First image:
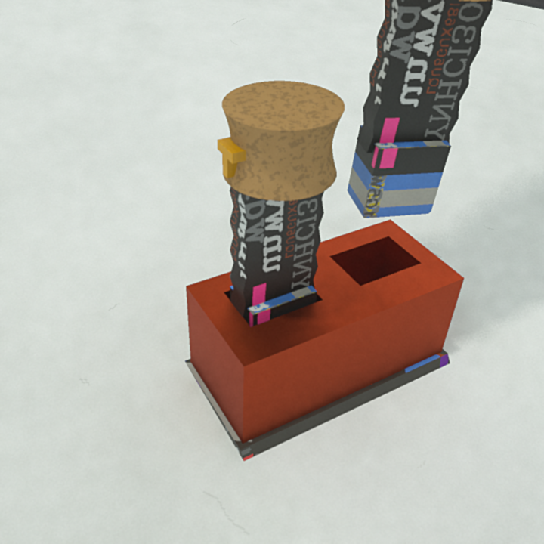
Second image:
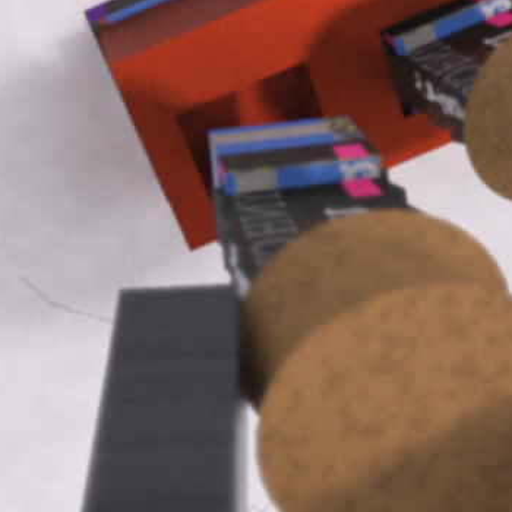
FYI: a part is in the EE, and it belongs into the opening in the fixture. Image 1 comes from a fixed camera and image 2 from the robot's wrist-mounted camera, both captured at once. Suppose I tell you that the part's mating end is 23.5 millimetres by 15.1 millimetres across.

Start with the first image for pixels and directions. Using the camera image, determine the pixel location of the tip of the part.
(387, 203)

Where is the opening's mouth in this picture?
(375, 259)

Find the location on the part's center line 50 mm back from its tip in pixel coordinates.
(426, 51)

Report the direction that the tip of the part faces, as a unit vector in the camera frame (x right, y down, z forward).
[-0.09, 0.77, 0.63]

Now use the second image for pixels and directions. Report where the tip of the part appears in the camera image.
(280, 164)

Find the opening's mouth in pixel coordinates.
(256, 132)

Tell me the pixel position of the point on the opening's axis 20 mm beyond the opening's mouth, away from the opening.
(277, 163)

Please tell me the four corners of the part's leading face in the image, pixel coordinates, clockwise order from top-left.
(211, 130), (342, 116), (344, 197), (219, 211)

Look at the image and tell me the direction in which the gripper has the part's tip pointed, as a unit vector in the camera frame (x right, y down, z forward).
[-0.14, -0.47, 0.87]

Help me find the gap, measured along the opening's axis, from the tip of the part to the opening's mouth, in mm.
24.0 mm

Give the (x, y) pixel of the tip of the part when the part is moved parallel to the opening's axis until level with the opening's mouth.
(254, 127)

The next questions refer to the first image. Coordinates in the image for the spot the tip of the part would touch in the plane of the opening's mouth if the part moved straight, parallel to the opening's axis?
(377, 261)

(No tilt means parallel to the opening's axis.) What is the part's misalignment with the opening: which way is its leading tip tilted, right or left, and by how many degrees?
Left, 3 degrees

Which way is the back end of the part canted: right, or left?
It's canted right.

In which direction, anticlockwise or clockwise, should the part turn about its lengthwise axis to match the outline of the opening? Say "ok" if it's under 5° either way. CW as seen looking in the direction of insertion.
Anticlockwise

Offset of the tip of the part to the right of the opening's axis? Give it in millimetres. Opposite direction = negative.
0.7

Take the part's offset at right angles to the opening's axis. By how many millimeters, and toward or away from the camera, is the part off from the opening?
0.8 mm toward the camera.

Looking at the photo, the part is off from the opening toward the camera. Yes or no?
Yes
